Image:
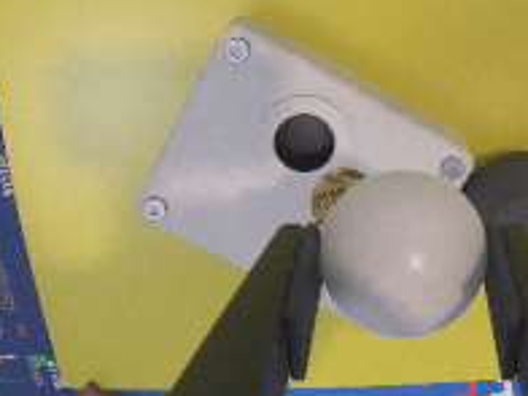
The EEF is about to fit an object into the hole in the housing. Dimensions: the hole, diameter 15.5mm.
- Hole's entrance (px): [304, 143]
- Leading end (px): [341, 199]
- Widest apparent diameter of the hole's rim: 62 px
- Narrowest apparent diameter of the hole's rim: 59 px
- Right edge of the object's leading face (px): [371, 197]
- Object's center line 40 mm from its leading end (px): [426, 274]
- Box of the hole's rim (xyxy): [273, 113, 335, 172]
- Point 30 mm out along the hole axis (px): [298, 190]
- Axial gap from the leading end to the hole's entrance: 33.8 mm
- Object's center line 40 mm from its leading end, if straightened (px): [344, 301]
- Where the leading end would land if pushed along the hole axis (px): [339, 145]
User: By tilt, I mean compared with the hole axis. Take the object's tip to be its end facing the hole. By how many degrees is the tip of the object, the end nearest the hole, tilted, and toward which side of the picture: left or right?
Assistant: 19° to the left
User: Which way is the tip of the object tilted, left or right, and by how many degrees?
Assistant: Left, 19 degrees
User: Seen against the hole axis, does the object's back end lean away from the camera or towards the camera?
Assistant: Towards
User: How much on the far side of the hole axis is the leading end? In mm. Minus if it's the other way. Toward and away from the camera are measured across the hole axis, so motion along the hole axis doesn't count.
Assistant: 0.0
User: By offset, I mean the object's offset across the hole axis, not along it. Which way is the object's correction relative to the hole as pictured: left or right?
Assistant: Left
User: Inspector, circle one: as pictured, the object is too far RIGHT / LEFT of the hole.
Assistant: Right
